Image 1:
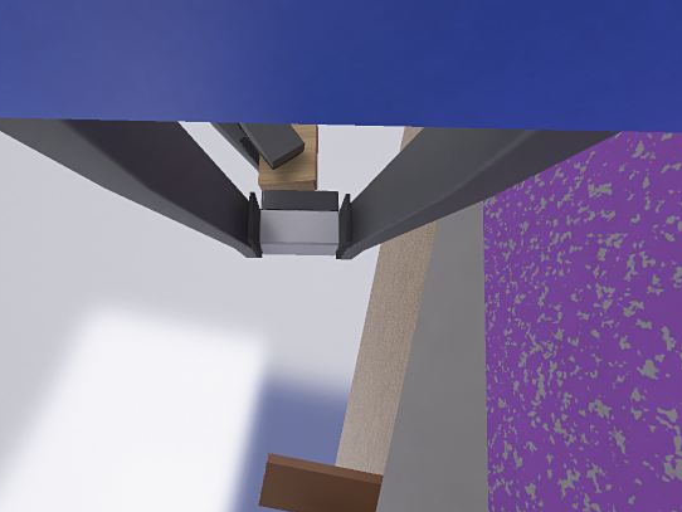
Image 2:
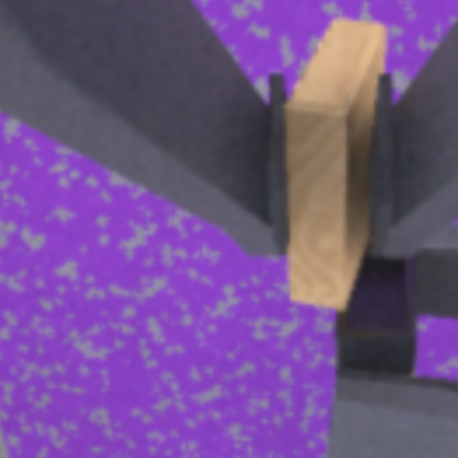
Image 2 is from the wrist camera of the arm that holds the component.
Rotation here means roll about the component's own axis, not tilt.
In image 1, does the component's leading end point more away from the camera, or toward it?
Toward
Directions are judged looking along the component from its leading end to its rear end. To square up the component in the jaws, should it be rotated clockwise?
Yes
